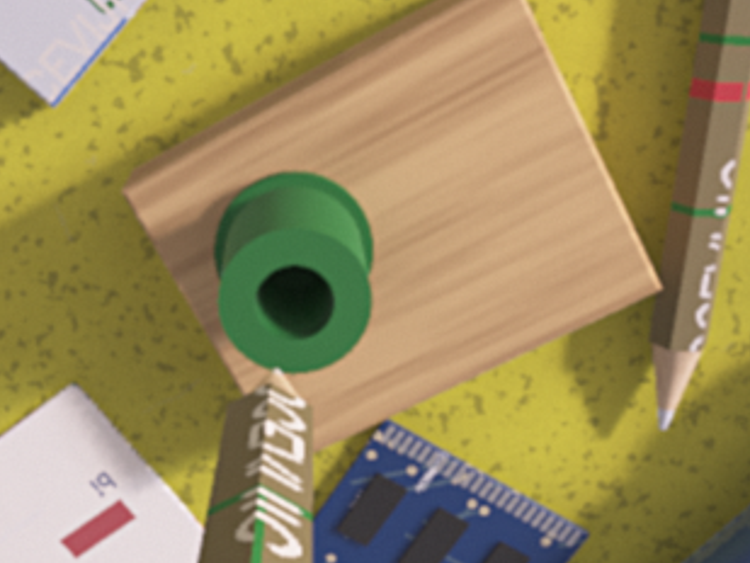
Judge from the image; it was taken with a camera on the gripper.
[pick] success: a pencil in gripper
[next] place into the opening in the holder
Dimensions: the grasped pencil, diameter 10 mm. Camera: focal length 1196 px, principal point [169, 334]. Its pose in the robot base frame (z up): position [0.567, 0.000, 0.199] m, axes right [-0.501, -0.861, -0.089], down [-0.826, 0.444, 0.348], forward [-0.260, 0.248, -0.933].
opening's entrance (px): [294, 303]
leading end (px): [275, 373]
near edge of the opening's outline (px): [294, 264]
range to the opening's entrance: 17.4 cm
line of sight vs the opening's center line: 19°
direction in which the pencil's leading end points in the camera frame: [0.12, -0.31, 0.94]
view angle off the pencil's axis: 20°
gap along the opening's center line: 36.7 mm
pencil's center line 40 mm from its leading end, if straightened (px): [272, 552]
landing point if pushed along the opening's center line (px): [277, 276]
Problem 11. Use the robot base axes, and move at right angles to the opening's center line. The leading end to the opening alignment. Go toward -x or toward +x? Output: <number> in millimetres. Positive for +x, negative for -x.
-4.7
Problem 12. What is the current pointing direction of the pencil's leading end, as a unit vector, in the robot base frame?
[-0.05, 0.00, -1.00]
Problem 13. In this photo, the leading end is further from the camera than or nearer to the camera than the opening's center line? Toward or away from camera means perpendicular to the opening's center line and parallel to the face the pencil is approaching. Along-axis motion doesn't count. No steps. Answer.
nearer
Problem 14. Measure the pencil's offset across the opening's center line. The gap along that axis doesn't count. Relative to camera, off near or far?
Near
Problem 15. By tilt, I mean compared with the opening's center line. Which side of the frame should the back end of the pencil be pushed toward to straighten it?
Right
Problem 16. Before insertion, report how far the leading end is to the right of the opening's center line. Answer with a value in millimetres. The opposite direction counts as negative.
-2.5
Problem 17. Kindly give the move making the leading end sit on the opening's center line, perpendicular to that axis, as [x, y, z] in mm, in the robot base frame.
[-4.7, -0.3, 0.0]
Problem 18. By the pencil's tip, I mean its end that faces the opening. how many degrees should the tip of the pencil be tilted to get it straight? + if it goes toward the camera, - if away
+3°
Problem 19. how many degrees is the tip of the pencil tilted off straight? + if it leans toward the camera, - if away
-3°
